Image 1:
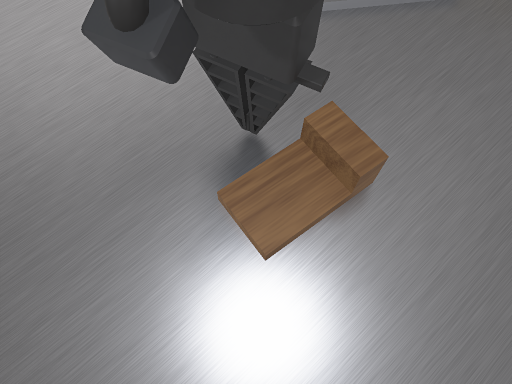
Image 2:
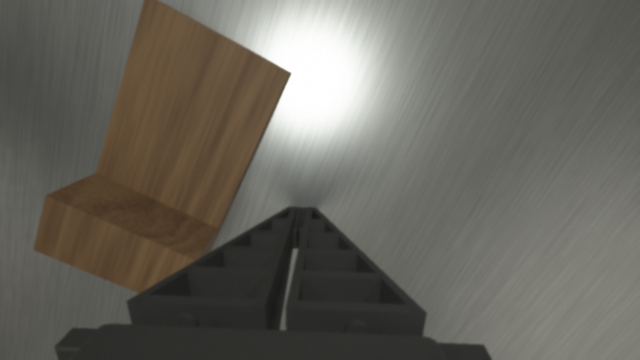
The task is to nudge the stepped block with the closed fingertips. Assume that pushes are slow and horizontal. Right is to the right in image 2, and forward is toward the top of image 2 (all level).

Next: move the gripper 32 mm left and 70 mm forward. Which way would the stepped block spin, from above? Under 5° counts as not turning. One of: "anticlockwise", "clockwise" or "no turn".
anticlockwise

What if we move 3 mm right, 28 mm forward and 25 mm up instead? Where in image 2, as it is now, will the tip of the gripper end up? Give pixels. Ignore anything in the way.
(304, 174)

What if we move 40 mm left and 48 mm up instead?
(156, 286)

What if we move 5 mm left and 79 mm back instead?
(295, 351)
